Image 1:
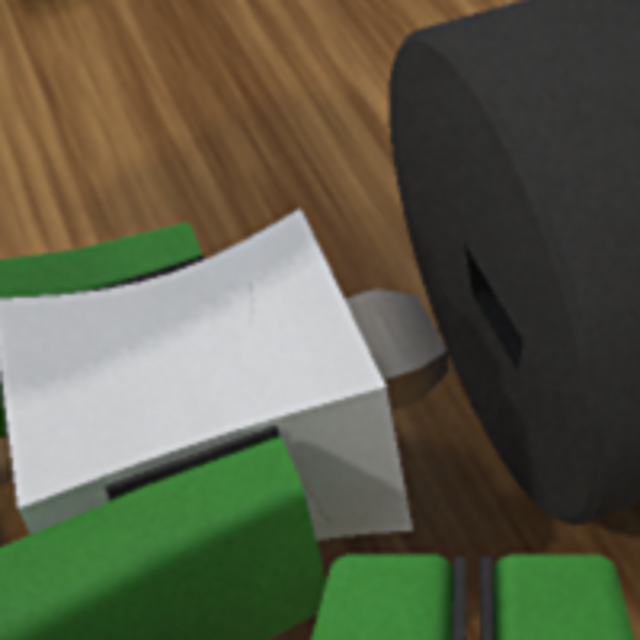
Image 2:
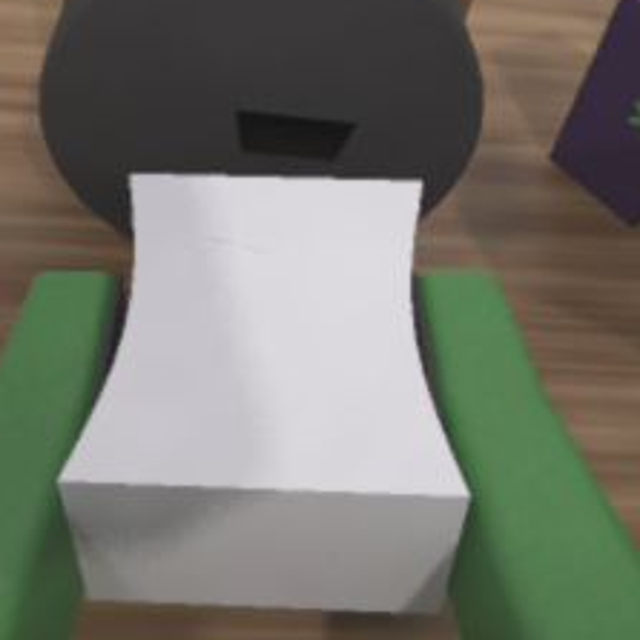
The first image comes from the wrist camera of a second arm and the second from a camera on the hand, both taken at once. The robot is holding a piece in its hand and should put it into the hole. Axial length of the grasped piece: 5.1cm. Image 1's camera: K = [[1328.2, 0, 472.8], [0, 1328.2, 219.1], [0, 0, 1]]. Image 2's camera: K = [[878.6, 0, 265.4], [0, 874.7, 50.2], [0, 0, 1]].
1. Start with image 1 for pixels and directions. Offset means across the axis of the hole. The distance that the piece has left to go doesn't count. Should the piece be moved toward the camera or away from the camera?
toward the camera

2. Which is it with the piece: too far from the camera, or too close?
Too far from the camera, 4 mm.

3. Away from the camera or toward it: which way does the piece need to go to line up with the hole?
toward

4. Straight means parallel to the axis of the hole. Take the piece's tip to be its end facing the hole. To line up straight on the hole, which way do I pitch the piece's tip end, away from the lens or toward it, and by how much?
Away from the lens, 2°
